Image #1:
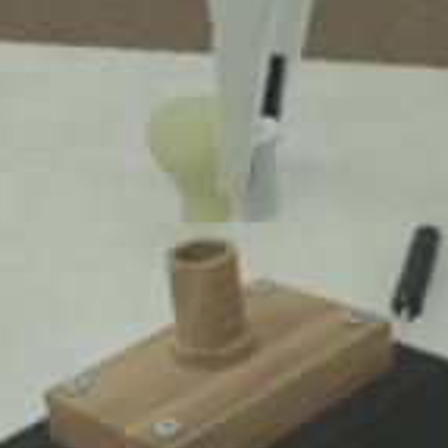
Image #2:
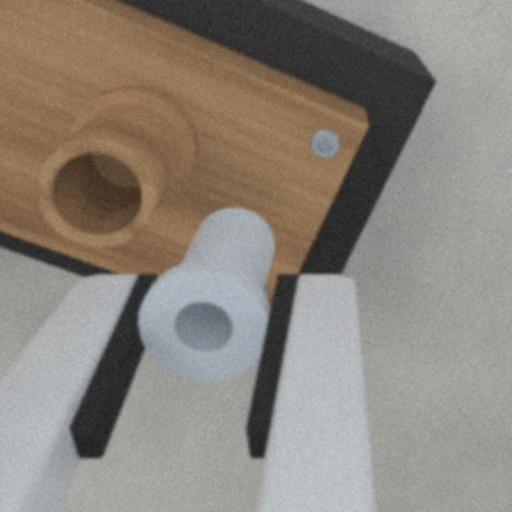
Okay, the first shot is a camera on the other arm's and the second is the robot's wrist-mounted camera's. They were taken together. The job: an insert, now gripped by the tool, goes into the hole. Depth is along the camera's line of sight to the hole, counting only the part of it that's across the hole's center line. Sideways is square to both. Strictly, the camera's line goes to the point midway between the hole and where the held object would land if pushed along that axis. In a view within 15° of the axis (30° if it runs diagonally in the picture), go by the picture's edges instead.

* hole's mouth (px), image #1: (200, 251)
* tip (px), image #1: (256, 211)
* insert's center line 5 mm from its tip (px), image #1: (254, 191)
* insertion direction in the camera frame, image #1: [0.13, 0.89, 0.44]
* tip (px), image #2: (235, 243)
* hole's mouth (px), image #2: (96, 196)
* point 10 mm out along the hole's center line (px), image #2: (72, 225)
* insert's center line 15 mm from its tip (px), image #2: (212, 303)
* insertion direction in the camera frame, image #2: [-0.10, -0.27, 0.96]
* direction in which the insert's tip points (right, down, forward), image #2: [-0.02, -0.32, 0.95]
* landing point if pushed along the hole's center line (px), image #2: (236, 237)
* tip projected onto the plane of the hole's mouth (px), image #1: (257, 219)
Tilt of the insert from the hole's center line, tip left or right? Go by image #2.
right
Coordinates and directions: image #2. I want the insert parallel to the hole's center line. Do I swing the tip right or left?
left
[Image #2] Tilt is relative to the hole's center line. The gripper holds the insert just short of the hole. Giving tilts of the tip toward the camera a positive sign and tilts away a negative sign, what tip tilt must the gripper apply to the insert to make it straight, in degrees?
-5°
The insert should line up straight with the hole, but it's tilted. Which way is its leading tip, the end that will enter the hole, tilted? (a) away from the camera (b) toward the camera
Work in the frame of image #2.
b
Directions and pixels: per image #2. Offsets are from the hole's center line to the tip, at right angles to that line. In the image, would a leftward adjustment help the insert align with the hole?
Yes
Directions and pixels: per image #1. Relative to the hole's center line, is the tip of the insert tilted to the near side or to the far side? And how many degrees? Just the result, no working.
far side, 5 degrees
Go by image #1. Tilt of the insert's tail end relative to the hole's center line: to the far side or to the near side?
near side
